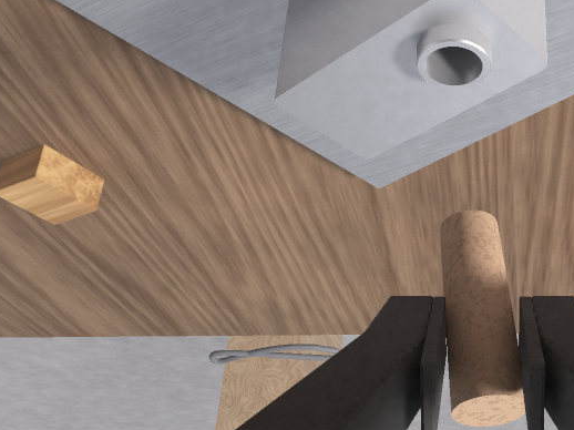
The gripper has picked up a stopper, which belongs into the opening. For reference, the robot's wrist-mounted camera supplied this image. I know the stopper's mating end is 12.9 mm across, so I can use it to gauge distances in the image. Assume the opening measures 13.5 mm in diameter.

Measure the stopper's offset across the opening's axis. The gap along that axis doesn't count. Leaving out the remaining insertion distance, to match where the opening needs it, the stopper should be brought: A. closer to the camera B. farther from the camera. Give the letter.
B
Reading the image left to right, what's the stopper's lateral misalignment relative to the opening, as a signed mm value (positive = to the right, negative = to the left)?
+3.8 mm
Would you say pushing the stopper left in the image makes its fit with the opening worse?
No
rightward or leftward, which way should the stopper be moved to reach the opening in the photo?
leftward
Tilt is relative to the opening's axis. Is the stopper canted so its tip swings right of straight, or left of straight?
Left
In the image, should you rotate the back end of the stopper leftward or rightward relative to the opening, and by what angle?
Leftward, 6°
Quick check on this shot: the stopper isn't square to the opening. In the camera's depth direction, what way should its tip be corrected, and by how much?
Toward the camera, 7°
